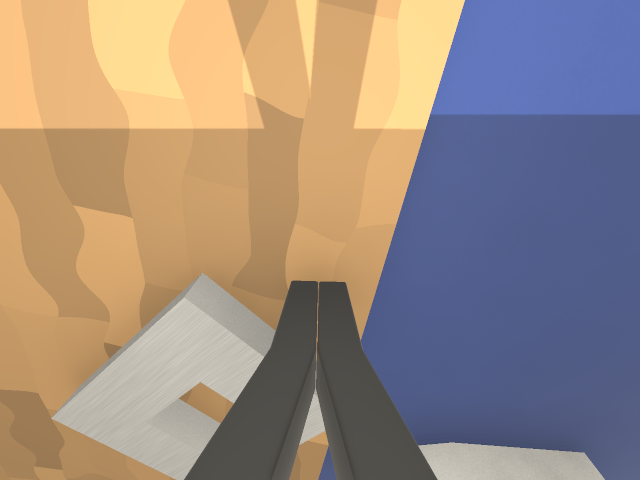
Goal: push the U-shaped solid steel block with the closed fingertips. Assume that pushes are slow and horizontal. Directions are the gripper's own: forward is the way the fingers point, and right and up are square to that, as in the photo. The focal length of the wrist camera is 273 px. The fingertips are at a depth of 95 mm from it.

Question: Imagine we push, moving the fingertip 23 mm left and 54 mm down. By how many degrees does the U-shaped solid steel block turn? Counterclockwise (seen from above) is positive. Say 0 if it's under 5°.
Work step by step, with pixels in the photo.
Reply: The push goes from [318, 300] to [262, 400].
In the photo, it goes mostly down.
The center of mass is at [195, 395]. Projected to the push's height, it's at [198, 389].
The push's line passes right of the center of mass.
Pushing down, right of the center of mass, turns it clockwise.
Answer: -24
